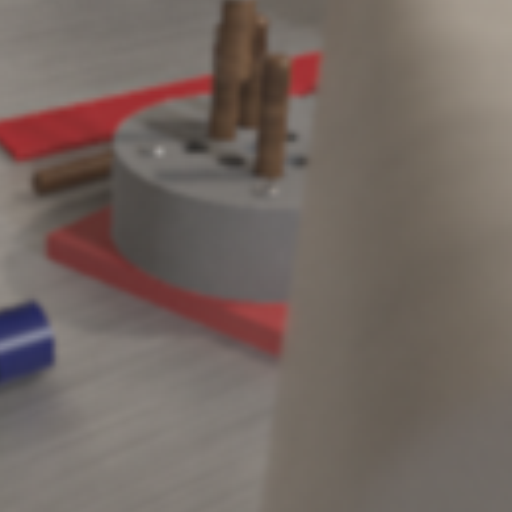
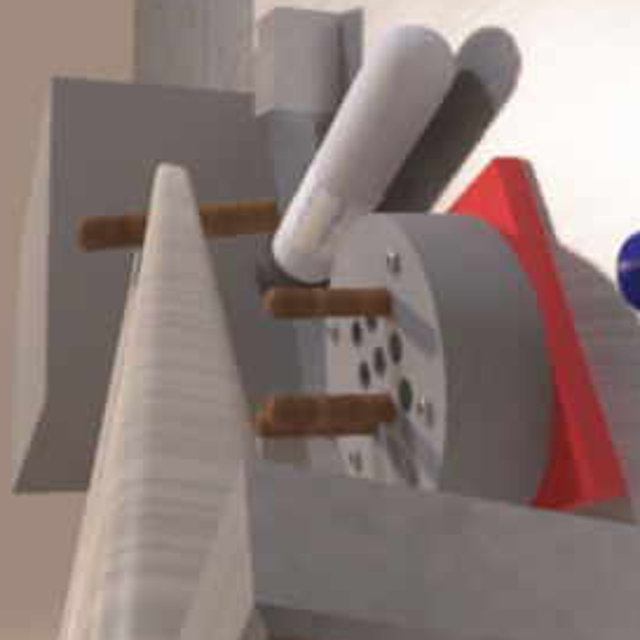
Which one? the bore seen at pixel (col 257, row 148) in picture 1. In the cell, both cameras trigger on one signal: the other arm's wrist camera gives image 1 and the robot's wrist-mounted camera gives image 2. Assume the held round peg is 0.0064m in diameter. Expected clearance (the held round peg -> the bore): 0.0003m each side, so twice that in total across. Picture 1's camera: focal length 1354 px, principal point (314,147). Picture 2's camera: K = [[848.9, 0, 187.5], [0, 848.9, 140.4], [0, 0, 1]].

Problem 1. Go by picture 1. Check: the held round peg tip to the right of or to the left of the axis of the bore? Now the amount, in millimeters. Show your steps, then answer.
Tip at (232,79), bore at (257,148)
Gap along the axis ≈ 29.9 mm
Pushed straight in, it lands at (223,222)
Its miss has a component of 28.9 px to the left
Scale that way ≈ 4.75 px/mm
Offset = 28.9 / 4.75 = 6.1 mm
Answer: 6.1 mm left
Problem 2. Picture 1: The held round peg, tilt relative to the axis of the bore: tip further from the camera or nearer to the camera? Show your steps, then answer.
If it were straight, the held round peg would be seen about 71° from end-on
It's seen about 78° from end-on
Its rear end leans 78 - 71 = 7° further from the camera, so its tip points nearer to the camera
Answer: nearer
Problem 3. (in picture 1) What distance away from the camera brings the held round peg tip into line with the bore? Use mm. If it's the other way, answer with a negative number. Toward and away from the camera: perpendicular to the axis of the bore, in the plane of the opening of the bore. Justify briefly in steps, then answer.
Picture 1: tip at (232,79), bore at (257,148)
Picture 2: tip at (278,214), bore at (379,362)
Let g be the gap along the axis, d the offset away from picture 1's camera, and s the offset to the right in picture 1
s ≈ -6.1 mm
In picture 1 it looks 12.5 mm out along the axis: 0.93 g + 0.38 d = 12.5
In picture 2 it looks -27.7 mm across the axis (down is positive): 0.79 d - 0.61 s = -27.7
Solving: g = 29.7 mm, d = -39.8 mm
Answer: 39.8
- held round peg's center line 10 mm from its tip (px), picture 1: (236,27)
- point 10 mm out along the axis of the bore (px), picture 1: (261,106)
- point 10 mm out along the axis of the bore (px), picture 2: (336,363)
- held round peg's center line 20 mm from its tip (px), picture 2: (174,225)
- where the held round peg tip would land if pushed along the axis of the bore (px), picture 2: (424,215)
